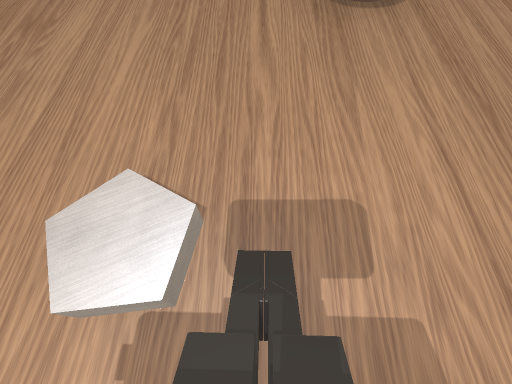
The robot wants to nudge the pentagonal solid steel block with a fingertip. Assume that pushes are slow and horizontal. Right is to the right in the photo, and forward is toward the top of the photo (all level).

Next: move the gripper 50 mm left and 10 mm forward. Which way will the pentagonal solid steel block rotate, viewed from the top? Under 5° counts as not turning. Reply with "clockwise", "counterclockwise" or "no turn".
no turn
